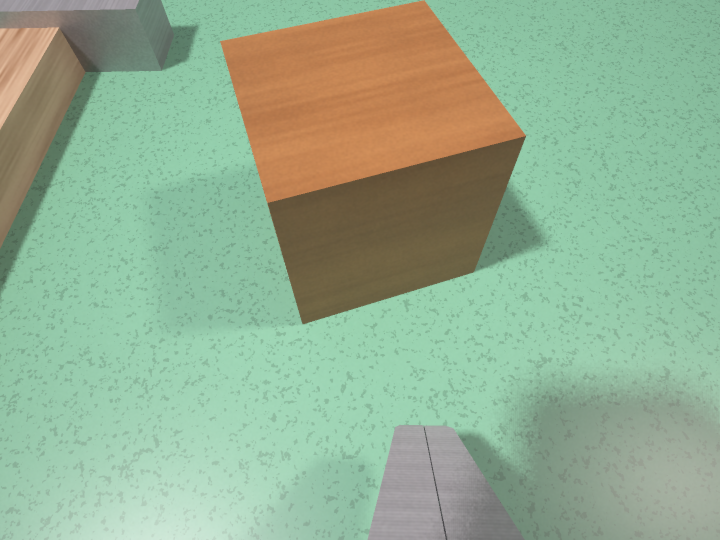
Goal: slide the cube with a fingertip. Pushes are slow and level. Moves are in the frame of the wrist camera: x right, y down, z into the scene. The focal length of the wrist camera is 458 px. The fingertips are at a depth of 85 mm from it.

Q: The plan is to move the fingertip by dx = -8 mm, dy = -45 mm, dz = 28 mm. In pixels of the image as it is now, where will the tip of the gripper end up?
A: [373, 211]

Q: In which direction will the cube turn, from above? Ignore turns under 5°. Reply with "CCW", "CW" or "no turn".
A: no turn

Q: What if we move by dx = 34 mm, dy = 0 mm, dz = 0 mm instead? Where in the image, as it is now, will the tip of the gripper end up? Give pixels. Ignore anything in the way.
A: [605, 432]

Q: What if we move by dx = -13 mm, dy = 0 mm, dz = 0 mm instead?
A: [351, 432]

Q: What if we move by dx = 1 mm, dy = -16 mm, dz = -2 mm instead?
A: [430, 346]
